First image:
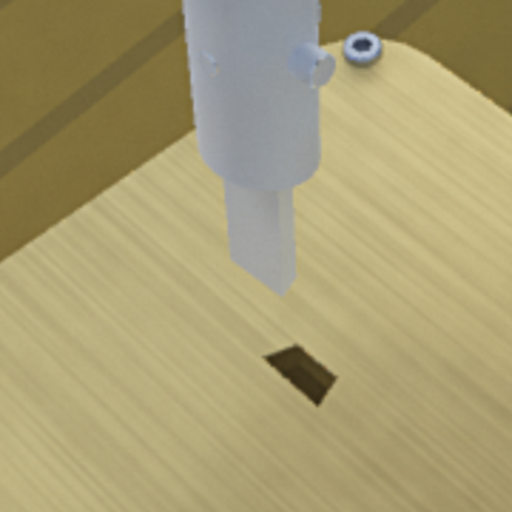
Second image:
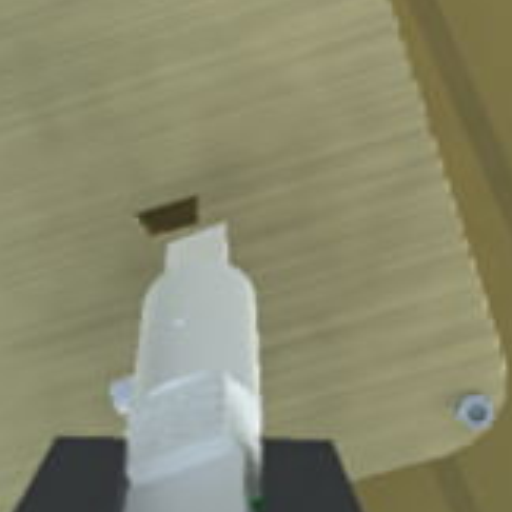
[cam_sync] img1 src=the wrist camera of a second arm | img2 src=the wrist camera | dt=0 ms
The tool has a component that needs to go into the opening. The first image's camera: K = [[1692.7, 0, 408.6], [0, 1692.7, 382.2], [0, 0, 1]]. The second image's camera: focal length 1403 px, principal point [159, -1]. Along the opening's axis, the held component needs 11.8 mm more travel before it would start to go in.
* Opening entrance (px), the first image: [303, 370]
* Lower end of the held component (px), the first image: [266, 271]
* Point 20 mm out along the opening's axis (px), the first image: [282, 250]
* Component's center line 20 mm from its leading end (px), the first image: [257, 122]
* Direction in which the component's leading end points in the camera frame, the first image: [-0.02, 0.63, 0.78]
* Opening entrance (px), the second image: [170, 218]
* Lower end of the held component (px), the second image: [201, 242]
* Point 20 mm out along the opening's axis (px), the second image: [157, 269]
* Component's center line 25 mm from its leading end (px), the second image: [197, 340]
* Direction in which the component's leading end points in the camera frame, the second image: [0.04, -0.24, 0.97]
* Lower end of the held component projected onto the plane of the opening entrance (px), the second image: [205, 213]
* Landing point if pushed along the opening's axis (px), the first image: [280, 341]
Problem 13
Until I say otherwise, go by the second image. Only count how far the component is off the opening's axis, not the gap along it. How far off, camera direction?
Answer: 2 mm too close to the camera.
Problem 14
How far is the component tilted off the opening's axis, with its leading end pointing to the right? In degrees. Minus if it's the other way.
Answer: -3.3
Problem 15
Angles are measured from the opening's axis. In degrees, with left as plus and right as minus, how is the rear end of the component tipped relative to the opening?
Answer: -3.3°
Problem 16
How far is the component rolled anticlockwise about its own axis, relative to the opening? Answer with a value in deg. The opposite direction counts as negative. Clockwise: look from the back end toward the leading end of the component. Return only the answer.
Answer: 4.1
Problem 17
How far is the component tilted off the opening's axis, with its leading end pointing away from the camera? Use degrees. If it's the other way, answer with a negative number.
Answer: -5.0
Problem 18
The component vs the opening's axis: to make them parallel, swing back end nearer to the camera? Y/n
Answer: Yes
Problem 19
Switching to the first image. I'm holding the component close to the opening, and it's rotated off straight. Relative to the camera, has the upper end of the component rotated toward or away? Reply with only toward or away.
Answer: away
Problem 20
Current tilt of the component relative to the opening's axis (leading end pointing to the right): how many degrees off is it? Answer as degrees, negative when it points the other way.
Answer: -4.8
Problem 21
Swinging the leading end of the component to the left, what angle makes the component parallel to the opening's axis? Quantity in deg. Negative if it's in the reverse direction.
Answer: -4.8
